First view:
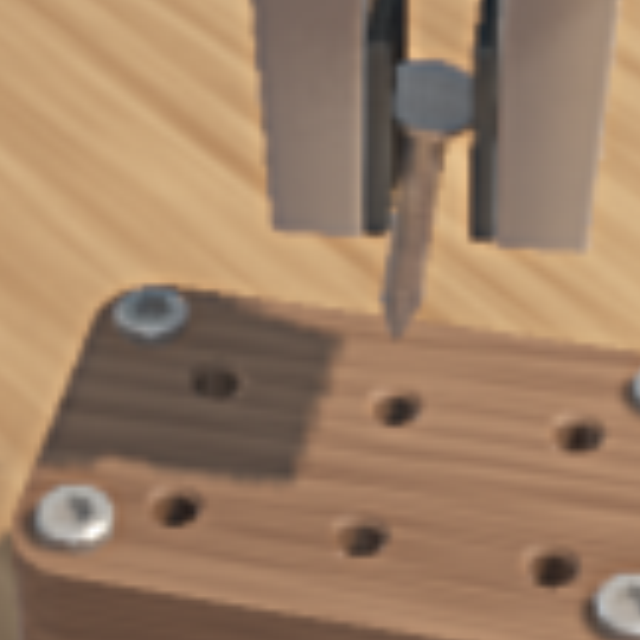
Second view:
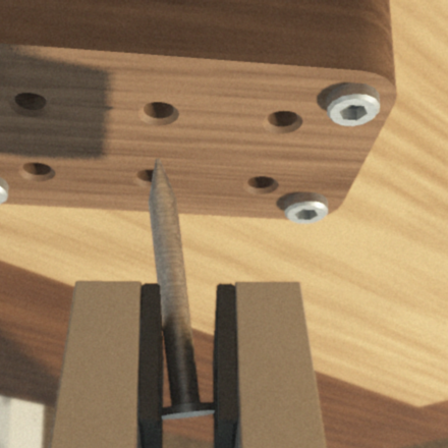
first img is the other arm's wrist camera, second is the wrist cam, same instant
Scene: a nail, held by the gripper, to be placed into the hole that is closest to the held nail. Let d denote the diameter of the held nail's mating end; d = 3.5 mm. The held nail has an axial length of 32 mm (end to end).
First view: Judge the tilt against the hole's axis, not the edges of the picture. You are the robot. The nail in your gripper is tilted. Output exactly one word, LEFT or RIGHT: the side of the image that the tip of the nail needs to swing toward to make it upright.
RIGHT

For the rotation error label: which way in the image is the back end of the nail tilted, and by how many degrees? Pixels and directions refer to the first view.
Right, 6°

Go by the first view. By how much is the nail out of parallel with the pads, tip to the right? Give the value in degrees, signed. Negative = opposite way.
-7

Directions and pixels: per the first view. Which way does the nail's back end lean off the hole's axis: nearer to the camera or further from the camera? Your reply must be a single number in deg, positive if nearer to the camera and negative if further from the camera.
12

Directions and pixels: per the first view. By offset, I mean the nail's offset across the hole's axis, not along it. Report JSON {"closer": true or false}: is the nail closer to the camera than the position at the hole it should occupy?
{"closer": false}
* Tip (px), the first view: [394, 338]
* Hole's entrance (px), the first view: [394, 405]
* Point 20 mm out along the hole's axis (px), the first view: [394, 222]
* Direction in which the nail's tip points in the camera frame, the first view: [-0.05, 0.77, 0.63]
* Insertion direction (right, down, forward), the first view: [0.04, 0.89, 0.45]
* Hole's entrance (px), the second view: [158, 113]
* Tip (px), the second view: [157, 159]
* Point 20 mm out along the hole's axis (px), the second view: [156, 258]
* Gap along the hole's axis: 7 mm
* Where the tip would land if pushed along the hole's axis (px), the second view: [158, 110]
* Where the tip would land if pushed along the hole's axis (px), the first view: [394, 400]

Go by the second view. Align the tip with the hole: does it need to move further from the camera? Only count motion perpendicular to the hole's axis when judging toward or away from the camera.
Yes

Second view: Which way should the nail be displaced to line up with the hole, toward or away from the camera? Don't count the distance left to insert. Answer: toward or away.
away
